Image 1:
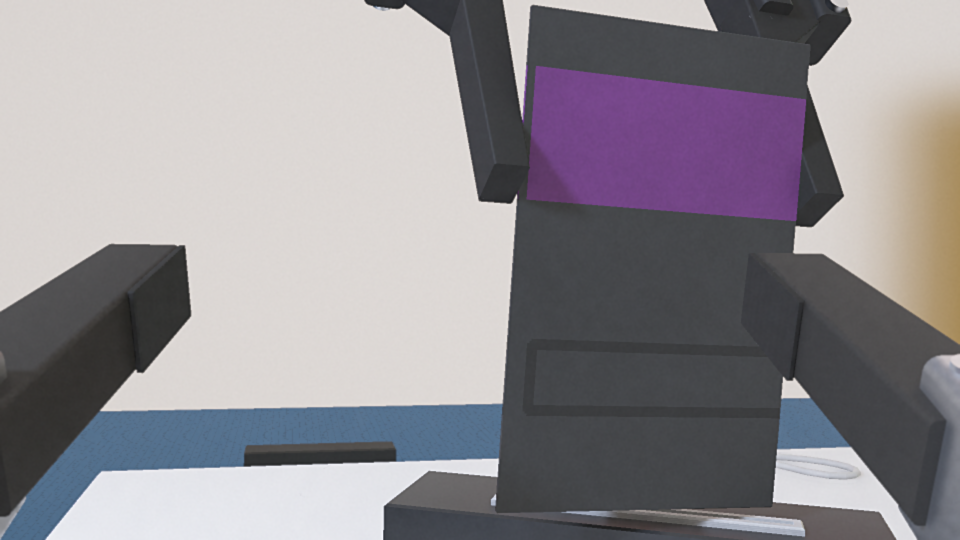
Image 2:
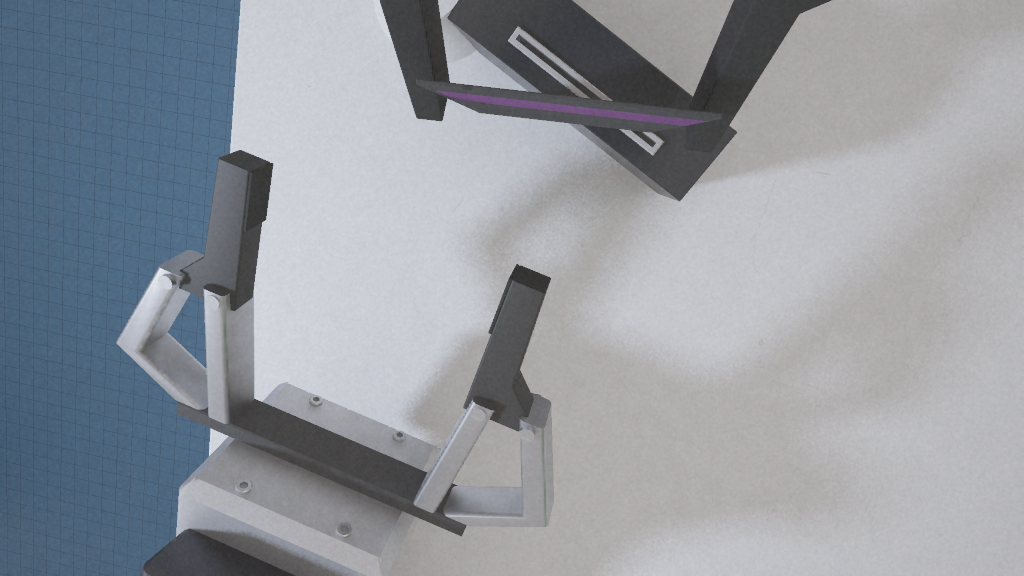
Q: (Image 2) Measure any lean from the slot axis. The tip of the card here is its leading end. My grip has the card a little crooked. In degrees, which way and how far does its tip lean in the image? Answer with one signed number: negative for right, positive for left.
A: 2.3°

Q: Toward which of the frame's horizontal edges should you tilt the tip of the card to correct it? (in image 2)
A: Toward the bottom edge

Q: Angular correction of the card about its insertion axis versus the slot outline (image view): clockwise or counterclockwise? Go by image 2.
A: clockwise

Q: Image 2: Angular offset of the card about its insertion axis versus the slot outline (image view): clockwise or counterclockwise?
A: counterclockwise

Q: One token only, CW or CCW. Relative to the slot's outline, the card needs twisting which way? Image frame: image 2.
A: CW

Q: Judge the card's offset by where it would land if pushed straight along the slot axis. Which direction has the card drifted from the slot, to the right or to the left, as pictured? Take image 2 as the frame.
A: It has drifted to the left.

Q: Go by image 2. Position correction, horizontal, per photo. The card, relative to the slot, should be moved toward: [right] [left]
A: Right

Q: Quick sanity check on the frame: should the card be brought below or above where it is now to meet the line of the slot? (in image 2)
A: Above

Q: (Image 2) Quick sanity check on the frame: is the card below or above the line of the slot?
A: Below
